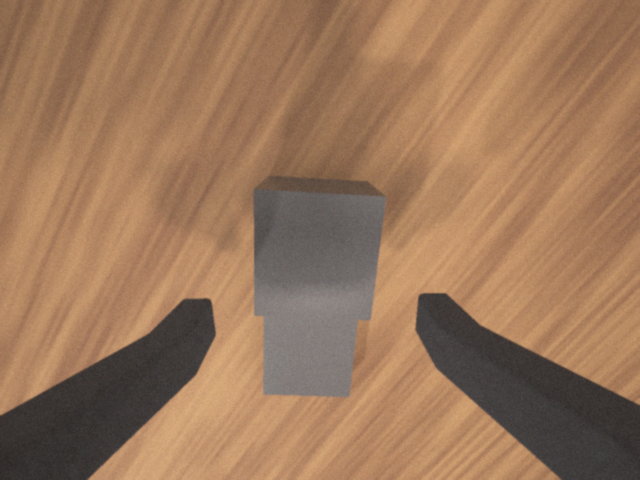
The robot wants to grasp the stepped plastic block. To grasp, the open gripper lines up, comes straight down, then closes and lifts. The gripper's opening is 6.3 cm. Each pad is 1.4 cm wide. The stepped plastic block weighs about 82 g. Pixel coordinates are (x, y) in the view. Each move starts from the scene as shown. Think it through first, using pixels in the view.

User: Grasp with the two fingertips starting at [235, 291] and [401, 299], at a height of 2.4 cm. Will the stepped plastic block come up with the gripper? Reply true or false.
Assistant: Way in: clear.
The fingers overlap it by 1.2 cm from their tips.
Width at the pads: 4.0 cm
Once gripped, the pads press on it head-on.
Weight: about 82 g
Center of mass: [313, 275], 0.4 cm horizontally from the middle of where it's gripped
The pads can hold that.
Answer: true

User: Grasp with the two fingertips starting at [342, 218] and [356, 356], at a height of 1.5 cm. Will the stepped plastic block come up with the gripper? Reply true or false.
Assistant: Way in: a finger hits the stepped plastic block at [326, 232].
Answer: false

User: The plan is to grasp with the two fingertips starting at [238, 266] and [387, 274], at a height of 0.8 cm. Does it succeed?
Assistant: Way in: clear.
The fingers overlap it by 2.7 cm from their tips.
Width at the pads: 4.0 cm
Once gripped, the pads press on it head-on.
Weight: about 82 g
Center of mass: [313, 275], 0.2 cm horizontally from the middle of where it's gripped
The pads can hold that.
Answer: Yes

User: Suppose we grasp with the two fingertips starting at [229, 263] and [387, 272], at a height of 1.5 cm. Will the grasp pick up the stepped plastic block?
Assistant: Way in: clear.
The fingers overlap it by 2.1 cm from their tips.
Width at the pads: 4.0 cm
Once gripped, the pads press on it head-on.
Weight: about 82 g
Center of mass: [313, 275], 0.4 cm horizontally from the middle of where it's gripped
The pads can hold that.
Answer: Yes

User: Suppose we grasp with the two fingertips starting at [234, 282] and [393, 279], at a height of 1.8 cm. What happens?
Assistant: Way in: clear.
The fingers overlap it by 1.8 cm from their tips.
Width at the pads: 4.1 cm
Once gripped, the pads press on it head-on.
Weight: about 82 g
Center of mass: [313, 275], 0.3 cm horizontally from the middle of where it's gripped
The pads can hold that.
Answer: It's held firmly, and lifts cleanly.
